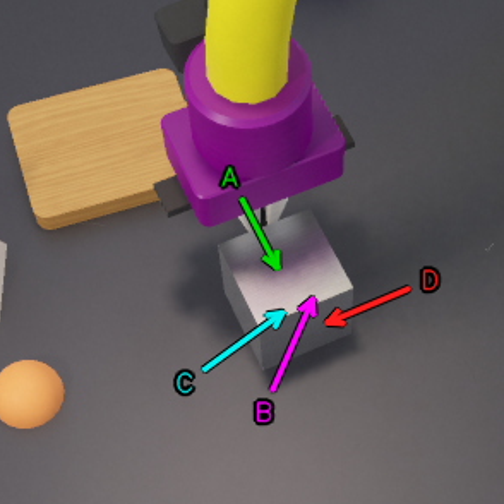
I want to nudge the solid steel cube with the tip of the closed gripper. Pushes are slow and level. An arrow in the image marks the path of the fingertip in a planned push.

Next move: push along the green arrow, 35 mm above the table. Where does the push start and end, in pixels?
From [242, 199] to [277, 267]

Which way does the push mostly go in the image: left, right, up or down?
down

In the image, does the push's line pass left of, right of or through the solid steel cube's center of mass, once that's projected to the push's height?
Through it

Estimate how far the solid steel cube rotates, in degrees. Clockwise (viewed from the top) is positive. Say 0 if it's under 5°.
0
